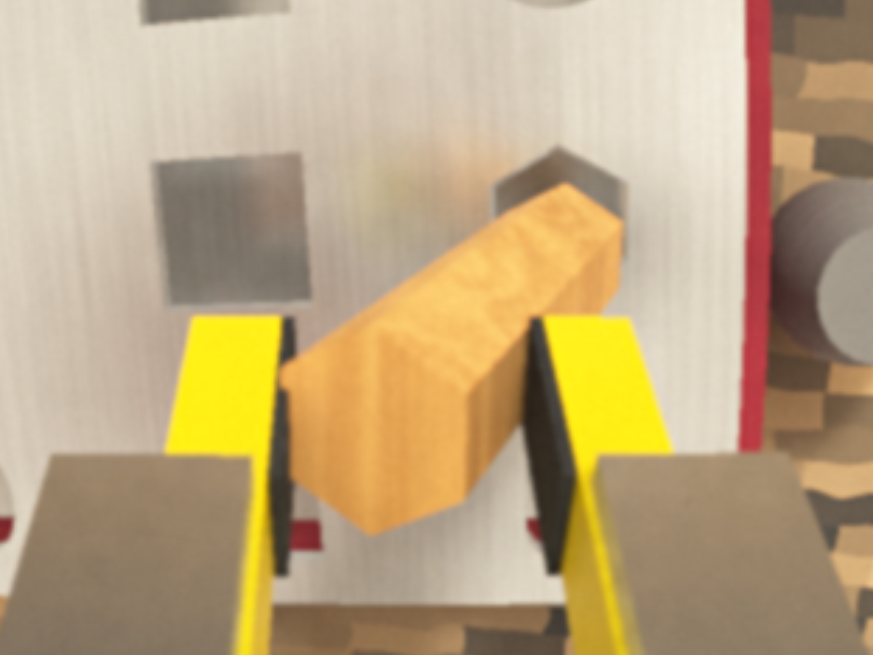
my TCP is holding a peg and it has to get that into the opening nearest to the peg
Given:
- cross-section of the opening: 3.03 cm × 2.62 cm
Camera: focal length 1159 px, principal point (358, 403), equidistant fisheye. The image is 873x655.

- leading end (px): (563, 250)
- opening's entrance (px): (559, 222)
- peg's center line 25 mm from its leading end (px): (532, 280)
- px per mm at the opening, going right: 4.9
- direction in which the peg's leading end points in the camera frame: [0.38, -0.33, 0.87]
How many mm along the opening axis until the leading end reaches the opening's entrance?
Hard to tell from nearly end-on: probably 8 to 33 mm. A side view would help.
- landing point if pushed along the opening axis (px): (559, 236)
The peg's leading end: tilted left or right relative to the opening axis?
right
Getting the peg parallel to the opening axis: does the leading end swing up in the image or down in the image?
down
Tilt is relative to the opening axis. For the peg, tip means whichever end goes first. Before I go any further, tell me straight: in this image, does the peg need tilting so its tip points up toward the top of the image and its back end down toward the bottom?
No
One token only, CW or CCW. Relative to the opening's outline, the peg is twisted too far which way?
CW
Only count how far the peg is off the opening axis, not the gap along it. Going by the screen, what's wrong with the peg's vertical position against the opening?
It's low
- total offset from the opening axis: 2.8 mm
